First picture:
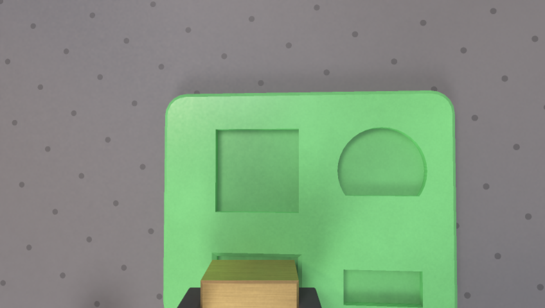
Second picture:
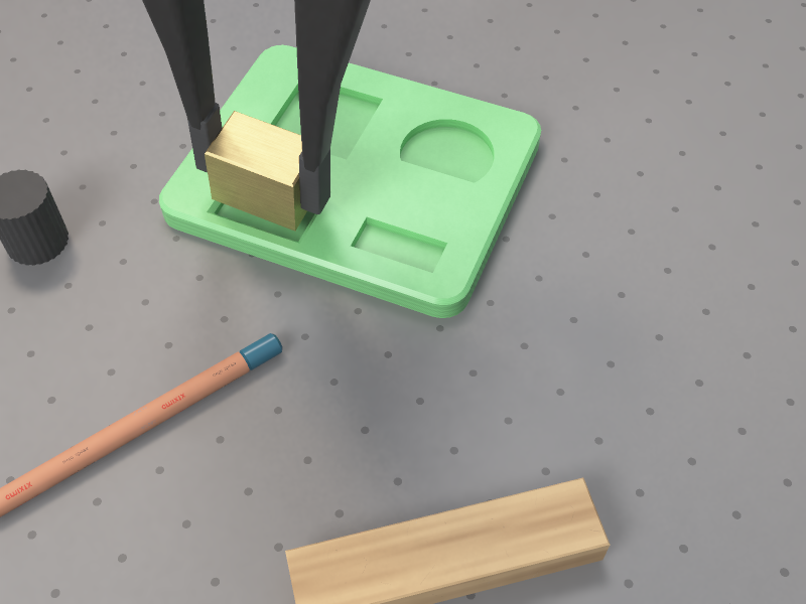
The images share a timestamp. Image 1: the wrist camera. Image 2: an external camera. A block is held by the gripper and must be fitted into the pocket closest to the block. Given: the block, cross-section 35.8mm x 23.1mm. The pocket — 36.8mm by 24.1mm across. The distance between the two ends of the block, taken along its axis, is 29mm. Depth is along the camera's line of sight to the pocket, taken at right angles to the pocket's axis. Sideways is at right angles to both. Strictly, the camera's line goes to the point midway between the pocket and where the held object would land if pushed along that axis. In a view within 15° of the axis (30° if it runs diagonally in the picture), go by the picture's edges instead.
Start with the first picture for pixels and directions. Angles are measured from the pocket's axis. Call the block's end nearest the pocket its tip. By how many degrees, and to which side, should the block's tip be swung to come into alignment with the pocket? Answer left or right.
5 degrees, right
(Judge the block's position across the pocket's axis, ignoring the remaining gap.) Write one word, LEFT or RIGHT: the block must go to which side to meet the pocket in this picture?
RIGHT
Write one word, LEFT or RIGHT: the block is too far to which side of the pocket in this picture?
LEFT
